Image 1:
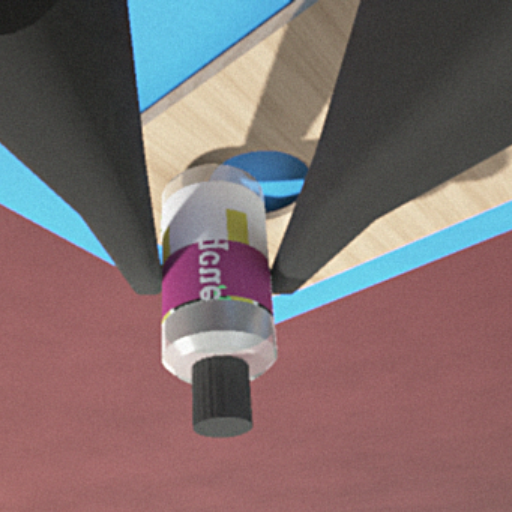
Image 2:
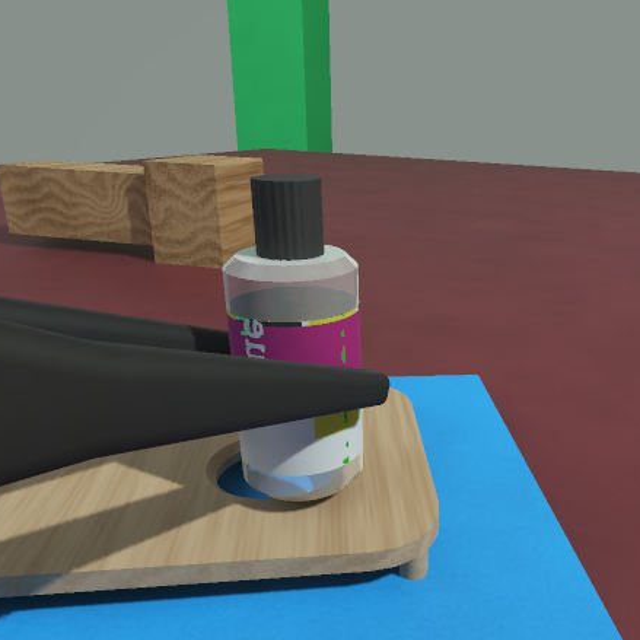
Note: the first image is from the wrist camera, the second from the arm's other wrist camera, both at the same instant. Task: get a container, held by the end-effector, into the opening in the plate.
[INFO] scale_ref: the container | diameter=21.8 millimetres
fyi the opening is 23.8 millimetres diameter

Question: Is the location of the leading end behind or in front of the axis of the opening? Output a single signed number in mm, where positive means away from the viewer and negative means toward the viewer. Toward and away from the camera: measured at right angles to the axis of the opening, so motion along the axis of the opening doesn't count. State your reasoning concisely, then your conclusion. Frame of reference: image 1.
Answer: Image 1: leading end at x=212, y=193, opening at x=260, y=194
Image 2: leading end at x=304, y=475, opening at x=277, y=462
Let g be the gap along the axis, d the offset away from image 1's camera, and s the offset to the right in image 1
s ≈ -10.5 mm
In image 1 it looks -1.2 mm out along the axis: 0.78 g + 0.63 d + 0.03 s = -1.2
In image 2 it looks 4.9 mm across the axis (right is positive): 0.67 d - 0.74 s = 4.9
Solving: g = 2.3 mm, d = -4.3 mm
=> -4.3

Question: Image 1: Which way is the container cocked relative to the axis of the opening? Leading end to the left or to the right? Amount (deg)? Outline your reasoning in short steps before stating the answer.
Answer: Leading end at x=212, y=193
50 mm back along its center line: x=221, y=408
If it were straight, that would be at x=219, y=409
The difference has a component of 2.9 px to the right
At about 5.45 px/mm, that's 2.9 / 5.45 = 0.5 mm
Its back end leans asin(0.5 / 50) = 1° that way, so its leading end points to the left
=> 1° left

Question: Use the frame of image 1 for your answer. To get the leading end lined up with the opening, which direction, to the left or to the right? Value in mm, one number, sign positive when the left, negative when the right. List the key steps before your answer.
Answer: Leading end at x=212, y=193, opening at x=260, y=194
Gap along the axis ≈ 2.4 mm
Pushed straight in, it lands at x=212, y=184
Its miss has a component of 47.8 px to the left
Scale that way ≈ 4.54 px/mm
Offset = 47.8 / 4.54 = 10.5 mm
=> -10.5
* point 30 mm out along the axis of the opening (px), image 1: x=268, y=311
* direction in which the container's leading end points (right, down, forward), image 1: [-0.03, -0.90, 0.44]
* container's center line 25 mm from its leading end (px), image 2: x=296, y=349
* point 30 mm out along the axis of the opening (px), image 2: x=268, y=319
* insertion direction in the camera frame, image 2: [-0.04, 0.93, 0.37]
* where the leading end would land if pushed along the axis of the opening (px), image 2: x=305, y=486
